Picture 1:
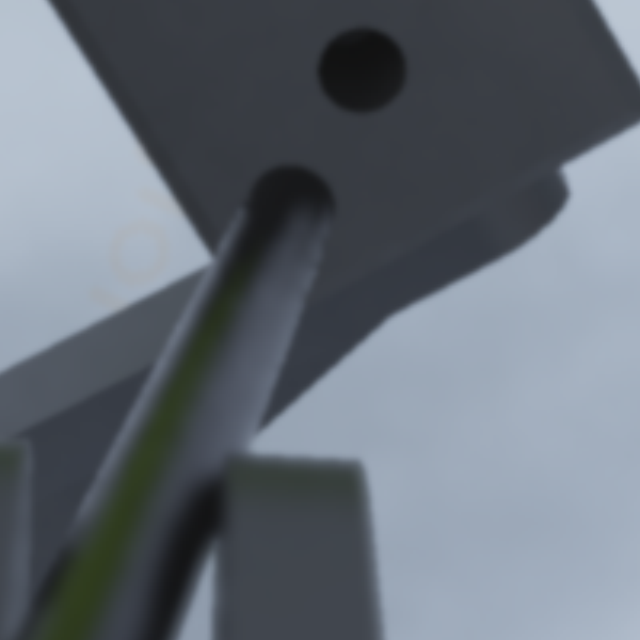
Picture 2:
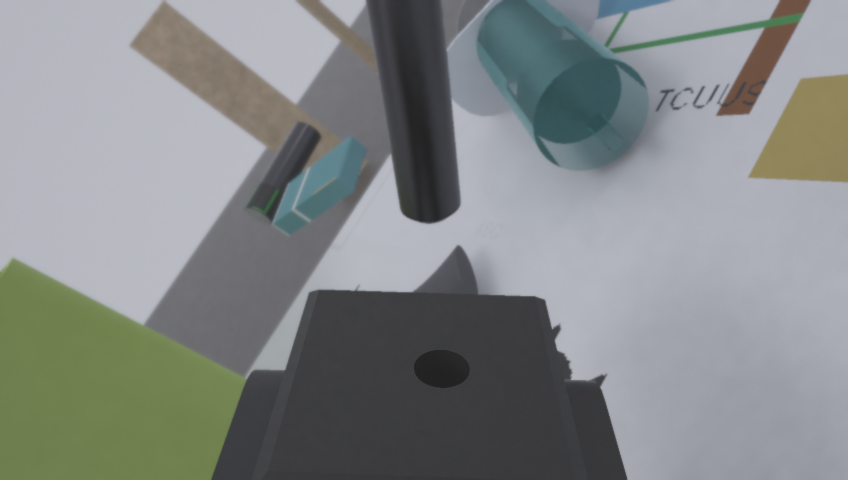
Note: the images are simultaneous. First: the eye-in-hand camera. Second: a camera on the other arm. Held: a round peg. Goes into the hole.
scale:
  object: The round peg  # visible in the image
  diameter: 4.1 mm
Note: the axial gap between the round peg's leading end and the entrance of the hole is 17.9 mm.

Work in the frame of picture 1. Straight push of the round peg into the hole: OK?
Not yet. Tilt the round peg's tail end 10° right and 5° farther from the camera, pivoting on its tip. Move the round peg 4.9 mm right. Then guide it straight in.
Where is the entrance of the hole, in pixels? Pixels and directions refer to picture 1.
(362, 70)
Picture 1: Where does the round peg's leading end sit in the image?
(293, 203)
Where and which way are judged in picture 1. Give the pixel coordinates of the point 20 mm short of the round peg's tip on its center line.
(222, 361)
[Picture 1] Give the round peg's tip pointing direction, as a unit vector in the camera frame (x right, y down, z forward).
[0.23, -0.20, 0.95]
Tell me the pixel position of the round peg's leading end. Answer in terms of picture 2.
(431, 210)
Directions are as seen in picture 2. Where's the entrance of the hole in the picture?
(441, 368)
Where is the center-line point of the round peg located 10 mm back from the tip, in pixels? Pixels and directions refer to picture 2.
(412, 68)
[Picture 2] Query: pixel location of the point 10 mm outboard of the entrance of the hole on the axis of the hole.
(446, 272)
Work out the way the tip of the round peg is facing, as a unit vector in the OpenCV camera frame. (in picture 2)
[0.11, 0.78, 0.62]
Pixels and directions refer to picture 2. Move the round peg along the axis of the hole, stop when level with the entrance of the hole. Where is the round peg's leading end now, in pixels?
(424, 406)
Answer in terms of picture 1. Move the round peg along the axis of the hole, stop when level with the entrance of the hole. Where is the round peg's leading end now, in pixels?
(274, 92)
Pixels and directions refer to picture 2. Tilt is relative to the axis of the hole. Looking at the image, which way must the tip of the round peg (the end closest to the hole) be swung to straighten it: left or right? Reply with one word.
left
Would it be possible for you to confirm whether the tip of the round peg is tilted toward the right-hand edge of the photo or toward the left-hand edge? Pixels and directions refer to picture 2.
It is tilted toward the right-hand edge.
